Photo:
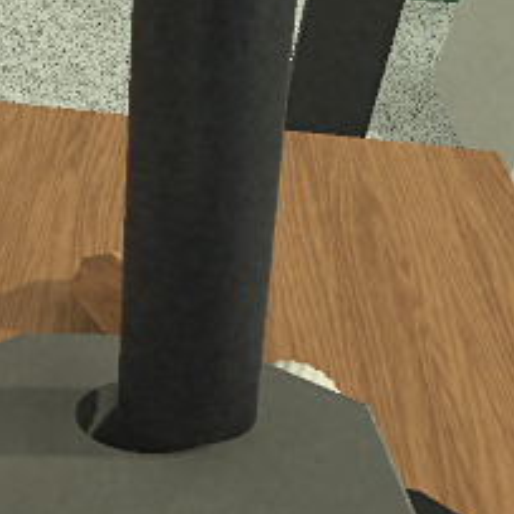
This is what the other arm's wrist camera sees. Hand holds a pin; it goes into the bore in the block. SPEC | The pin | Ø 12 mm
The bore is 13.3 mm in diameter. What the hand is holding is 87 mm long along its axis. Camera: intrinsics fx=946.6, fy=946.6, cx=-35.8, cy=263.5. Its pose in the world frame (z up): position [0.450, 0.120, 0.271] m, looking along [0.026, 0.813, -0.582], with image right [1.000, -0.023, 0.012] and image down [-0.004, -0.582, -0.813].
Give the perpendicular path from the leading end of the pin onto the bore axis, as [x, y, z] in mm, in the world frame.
[-2.9, 1.7, -0.7]
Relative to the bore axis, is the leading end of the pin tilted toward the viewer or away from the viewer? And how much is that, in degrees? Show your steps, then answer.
If it were straight, the pin would be seen about 60° from end-on
It's seen about 61° from end-on
Its tail end leans 61 - 60 = 1° away from the viewer, so its leading end points toward the viewer
=> 1 degree toward
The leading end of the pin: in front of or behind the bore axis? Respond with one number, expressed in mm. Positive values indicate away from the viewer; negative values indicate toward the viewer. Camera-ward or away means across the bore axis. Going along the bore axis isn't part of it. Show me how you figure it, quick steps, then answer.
Leading end at [185, 407], bore at [148, 413]
Gap along the axis ≈ 1.4 mm
Pushed straight in, it lands at [185, 421]
Its miss has a component of 6.5 px toward the viewer
Scale that way ≈ 5.72 px/mm
Offset = 6.5 / 5.72 = 1.1 mm
=> -1.1
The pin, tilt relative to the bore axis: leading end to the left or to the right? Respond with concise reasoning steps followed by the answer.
Leading end at [185, 407]
30 mm back along its center line: [208, 65]
If it were straight, that would be at [191, 66]
The difference has a component of 16.9 px to the right
At about 13.39 px/mm, that's 16.9 / 13.39 = 1.3 mm
Its tail end leans asin(1.3 / 30) = 2° that way, so its leading end points to the left
=> left
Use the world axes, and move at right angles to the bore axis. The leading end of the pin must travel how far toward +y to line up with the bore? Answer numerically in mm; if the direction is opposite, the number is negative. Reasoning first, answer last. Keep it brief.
Move to the right ≈ -3.3 mm, along [0.97, -0.20, 0.13]
Move away from the viewer ≈ 1.1 mm, along [0.22, 0.95, -0.23]
y: -3.3 × -0.2 + 1.1 × 0.95 = 1.7 mm
=> 1.7
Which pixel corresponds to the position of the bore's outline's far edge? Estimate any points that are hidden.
[149, 378]
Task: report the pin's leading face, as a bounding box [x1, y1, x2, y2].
[117, 376, 256, 443]
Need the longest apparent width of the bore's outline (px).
149
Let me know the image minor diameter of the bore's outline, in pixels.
75
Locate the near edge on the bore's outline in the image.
[146, 453]
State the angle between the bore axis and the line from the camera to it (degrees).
60
